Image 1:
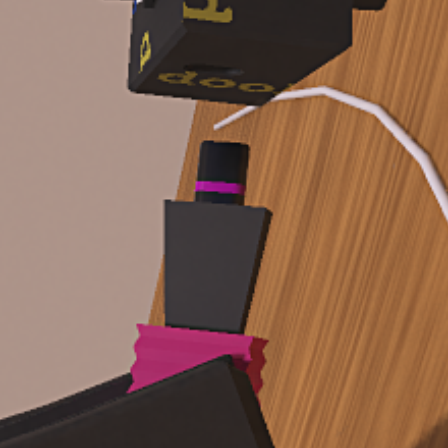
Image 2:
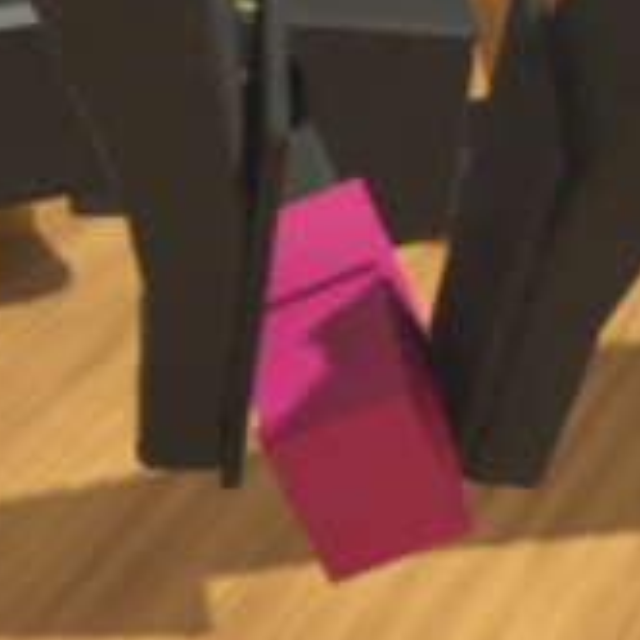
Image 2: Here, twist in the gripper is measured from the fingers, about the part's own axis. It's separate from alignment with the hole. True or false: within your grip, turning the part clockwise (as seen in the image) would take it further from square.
False
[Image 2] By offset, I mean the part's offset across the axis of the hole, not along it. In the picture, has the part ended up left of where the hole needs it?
No
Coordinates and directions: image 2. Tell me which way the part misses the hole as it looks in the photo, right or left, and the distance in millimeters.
Right, 1.1 millimeters
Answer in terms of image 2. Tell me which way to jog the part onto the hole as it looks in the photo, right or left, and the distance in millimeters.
Left, 1.1 millimeters
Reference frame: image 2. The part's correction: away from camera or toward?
Toward the camera.
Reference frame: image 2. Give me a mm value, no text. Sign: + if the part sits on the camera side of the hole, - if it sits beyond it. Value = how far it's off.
-1.7
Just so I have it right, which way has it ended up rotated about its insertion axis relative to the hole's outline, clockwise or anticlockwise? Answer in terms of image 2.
Anticlockwise
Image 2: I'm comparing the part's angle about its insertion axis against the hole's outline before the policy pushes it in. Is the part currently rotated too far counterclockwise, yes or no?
Yes.
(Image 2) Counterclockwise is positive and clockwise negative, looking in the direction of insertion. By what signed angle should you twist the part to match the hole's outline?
-28°
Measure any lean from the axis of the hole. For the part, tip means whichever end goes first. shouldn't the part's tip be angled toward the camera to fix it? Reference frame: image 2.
yes
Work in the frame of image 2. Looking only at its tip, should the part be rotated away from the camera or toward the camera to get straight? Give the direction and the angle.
Toward the camera, 3°
